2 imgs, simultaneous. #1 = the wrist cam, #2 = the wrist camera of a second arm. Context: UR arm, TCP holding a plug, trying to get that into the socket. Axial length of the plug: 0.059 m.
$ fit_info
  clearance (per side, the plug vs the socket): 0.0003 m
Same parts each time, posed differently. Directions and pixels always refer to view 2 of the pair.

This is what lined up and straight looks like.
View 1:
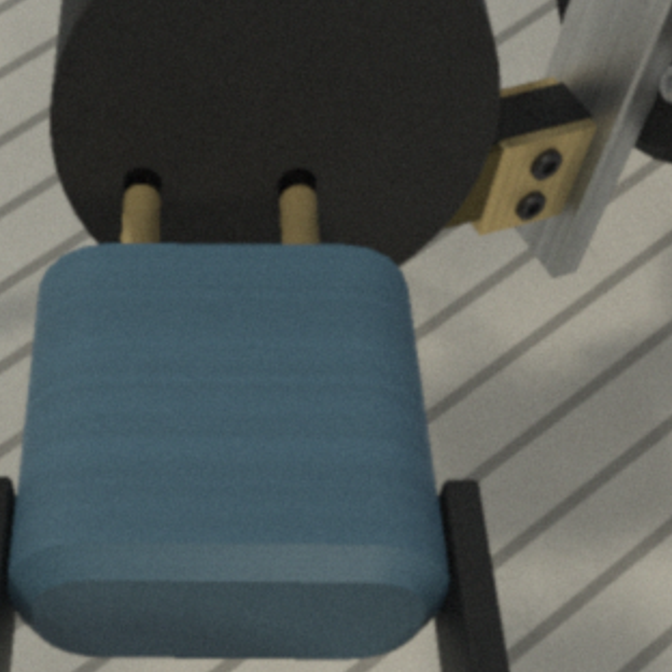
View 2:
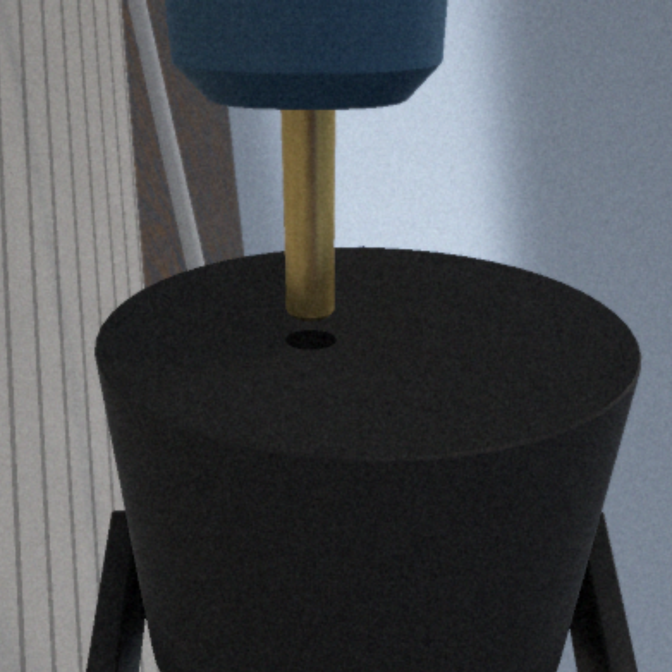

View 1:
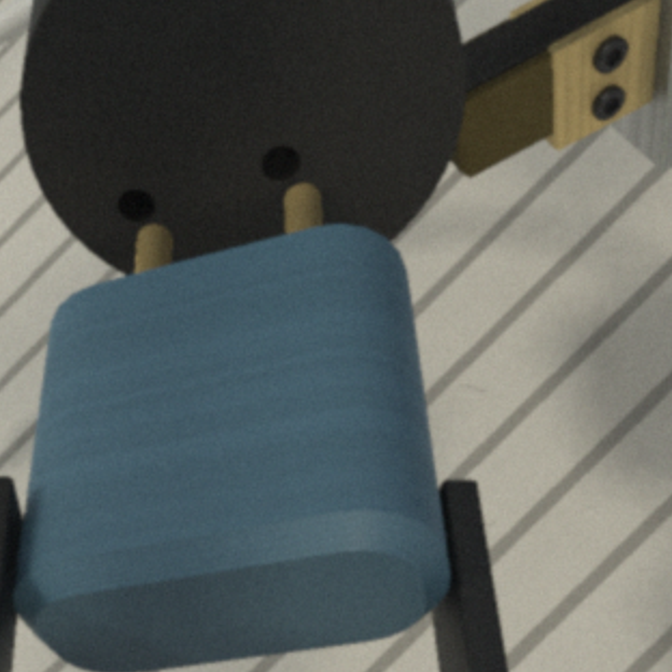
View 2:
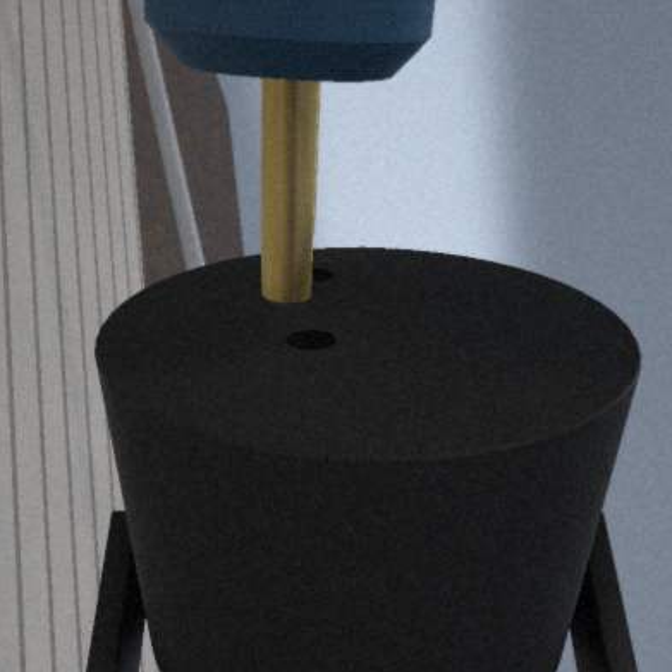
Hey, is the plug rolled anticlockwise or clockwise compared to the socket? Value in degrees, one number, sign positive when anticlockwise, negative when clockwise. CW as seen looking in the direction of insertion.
-0.7
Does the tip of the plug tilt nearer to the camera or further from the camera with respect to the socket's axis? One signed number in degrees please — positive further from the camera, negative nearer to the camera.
0.1
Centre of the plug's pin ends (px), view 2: [290, 266]
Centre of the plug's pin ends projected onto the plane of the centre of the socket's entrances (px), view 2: [291, 311]

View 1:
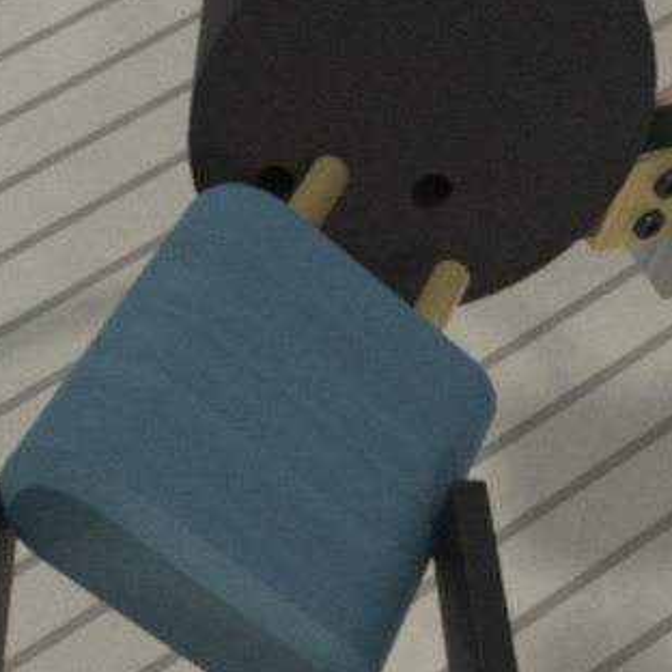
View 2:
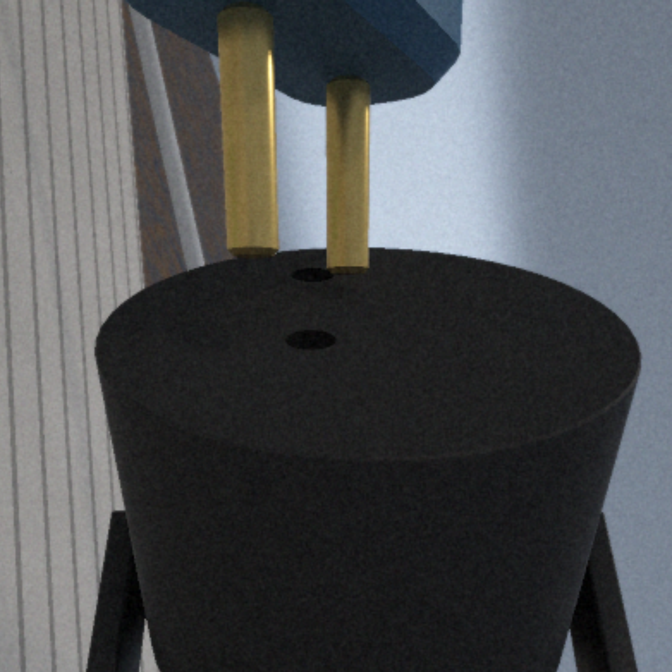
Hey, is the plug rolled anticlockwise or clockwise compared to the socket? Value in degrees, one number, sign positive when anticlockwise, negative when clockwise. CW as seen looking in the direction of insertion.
-26.4
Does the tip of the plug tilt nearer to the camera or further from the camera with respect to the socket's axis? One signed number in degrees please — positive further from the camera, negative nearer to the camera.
-21.8
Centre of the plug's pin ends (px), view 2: [305, 265]
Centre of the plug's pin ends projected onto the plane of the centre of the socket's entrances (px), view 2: [306, 321]
